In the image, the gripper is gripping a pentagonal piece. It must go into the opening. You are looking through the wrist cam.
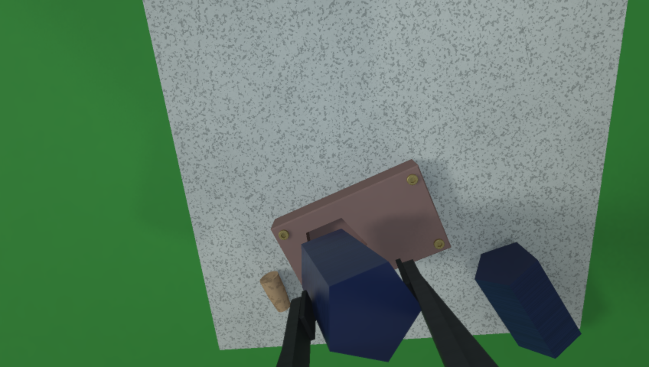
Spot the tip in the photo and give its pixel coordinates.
(330, 263)
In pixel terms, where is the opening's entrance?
(334, 247)
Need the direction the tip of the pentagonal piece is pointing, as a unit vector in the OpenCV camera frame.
[-0.22, -0.06, 0.97]
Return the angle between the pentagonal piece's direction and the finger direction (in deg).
18.5°
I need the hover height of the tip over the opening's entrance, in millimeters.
25 mm
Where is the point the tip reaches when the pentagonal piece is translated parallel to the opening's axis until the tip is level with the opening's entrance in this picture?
(331, 239)
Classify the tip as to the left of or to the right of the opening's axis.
Left
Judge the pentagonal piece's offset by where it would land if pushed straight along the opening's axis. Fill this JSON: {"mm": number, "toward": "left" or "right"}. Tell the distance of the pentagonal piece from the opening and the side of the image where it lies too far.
{"mm": 2, "toward": "left"}
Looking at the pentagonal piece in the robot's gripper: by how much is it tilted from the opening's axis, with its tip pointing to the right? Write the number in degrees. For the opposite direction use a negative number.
-14.3
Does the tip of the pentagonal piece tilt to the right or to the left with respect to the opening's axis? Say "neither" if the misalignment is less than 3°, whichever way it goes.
Left
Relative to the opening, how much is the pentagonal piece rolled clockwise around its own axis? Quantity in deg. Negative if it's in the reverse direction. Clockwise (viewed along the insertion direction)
+8.1
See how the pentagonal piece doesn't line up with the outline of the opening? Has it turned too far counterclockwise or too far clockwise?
clockwise
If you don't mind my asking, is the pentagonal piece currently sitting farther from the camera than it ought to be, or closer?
closer
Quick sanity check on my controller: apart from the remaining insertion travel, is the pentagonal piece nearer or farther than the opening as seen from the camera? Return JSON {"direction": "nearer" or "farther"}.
{"direction": "nearer"}
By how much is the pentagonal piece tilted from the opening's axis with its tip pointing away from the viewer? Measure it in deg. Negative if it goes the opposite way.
+12.9
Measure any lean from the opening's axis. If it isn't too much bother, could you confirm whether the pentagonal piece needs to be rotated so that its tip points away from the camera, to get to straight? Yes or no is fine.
No
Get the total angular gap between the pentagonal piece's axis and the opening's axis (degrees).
19.1°
